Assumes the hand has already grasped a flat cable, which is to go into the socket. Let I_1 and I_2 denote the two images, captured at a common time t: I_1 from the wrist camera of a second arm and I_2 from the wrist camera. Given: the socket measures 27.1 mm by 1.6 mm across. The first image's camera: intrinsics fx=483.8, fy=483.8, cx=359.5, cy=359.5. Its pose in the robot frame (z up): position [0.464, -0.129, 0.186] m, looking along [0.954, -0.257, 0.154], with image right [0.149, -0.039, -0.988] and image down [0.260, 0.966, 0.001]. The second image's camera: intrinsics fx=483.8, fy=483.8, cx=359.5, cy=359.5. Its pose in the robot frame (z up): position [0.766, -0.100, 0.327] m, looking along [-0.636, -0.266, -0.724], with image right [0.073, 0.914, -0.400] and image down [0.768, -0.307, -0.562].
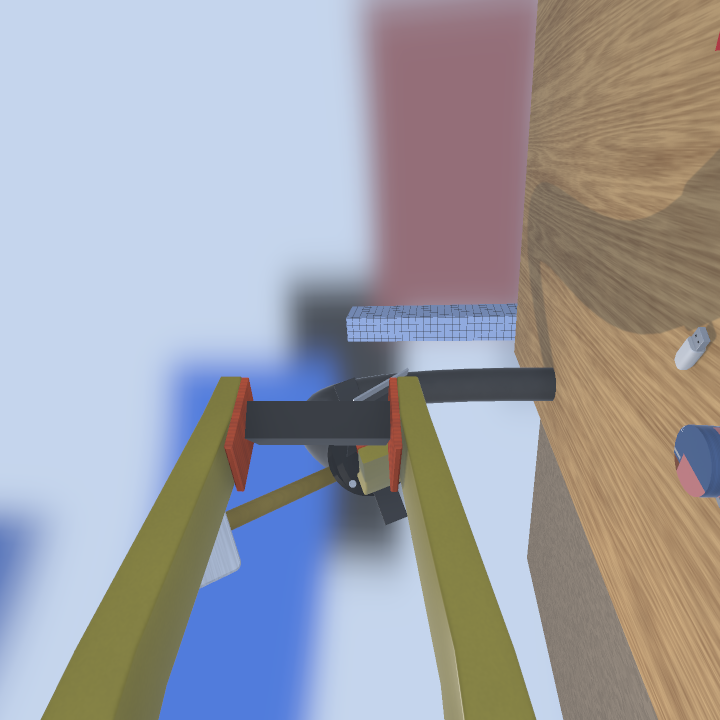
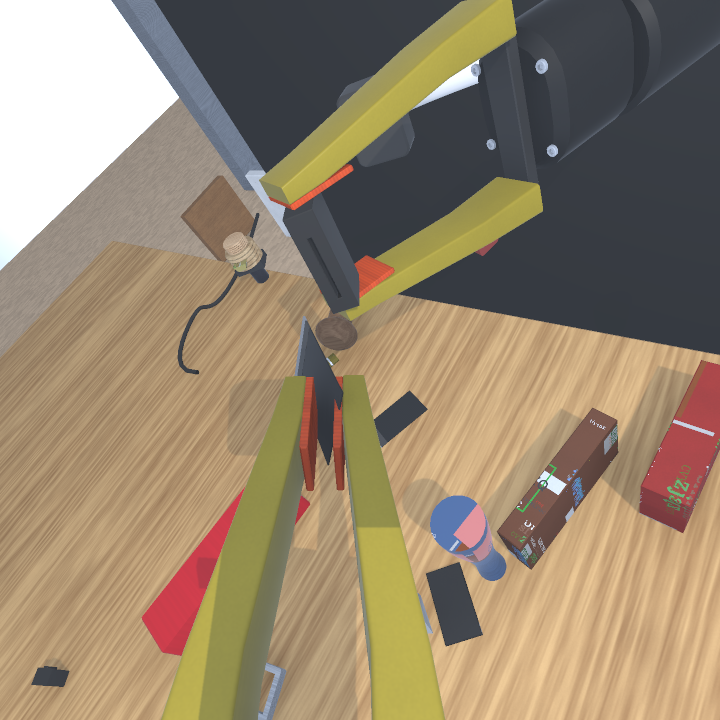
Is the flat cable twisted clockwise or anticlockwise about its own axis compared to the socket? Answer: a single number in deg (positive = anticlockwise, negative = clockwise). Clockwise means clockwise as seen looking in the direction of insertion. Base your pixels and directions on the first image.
-35
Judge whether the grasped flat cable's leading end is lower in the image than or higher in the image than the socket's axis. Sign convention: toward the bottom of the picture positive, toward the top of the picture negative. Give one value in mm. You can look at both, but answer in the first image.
-18.9
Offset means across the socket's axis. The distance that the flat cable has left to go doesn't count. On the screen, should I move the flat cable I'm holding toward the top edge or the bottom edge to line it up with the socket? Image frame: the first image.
bottom
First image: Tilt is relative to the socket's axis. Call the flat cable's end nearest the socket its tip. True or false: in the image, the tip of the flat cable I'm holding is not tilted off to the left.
True
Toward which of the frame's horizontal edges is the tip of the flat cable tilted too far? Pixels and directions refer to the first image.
Toward the top edge
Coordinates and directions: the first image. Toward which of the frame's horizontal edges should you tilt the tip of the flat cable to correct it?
Toward the bottom edge
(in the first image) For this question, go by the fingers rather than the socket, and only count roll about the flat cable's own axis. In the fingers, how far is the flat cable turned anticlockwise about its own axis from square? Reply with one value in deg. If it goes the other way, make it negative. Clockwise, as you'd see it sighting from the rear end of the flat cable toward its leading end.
-12
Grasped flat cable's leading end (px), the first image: [381, 383]
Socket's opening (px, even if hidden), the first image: [327, 428]
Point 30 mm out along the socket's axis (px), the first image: [332, 437]
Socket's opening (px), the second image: [325, 269]
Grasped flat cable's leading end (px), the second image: [299, 347]
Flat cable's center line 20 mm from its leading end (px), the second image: [311, 374]
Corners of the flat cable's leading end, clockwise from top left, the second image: [302, 316], [304, 316], [296, 376], [294, 376]
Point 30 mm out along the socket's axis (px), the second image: [321, 319]
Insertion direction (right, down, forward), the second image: [-0.01, -0.67, 0.74]
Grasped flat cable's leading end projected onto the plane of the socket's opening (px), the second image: [302, 324]
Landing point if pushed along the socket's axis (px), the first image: [383, 375]
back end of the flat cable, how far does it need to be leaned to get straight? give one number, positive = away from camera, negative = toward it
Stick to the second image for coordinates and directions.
+14°
